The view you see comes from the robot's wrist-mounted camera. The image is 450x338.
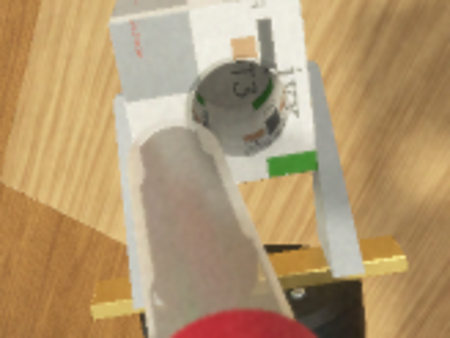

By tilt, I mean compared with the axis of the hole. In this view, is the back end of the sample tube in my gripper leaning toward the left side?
No

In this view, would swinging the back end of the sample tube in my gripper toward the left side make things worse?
No

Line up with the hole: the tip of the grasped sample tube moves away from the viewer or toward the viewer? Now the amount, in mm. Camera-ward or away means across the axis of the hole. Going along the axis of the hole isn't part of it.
8.7 mm toward

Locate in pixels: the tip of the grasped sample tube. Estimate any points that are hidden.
(175,164)

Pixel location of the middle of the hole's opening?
(240,112)

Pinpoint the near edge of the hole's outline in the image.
(236,62)

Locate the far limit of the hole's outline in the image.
(244,158)

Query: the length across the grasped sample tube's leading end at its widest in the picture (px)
87

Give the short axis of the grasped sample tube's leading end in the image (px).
82

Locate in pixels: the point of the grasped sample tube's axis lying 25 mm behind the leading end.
(184,198)

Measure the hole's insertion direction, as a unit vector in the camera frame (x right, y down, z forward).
[-0.03, -0.47, 0.88]

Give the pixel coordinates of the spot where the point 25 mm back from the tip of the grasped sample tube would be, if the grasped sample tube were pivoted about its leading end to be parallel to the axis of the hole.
(175,198)

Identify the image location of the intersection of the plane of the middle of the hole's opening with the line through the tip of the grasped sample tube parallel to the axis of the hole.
(175,147)
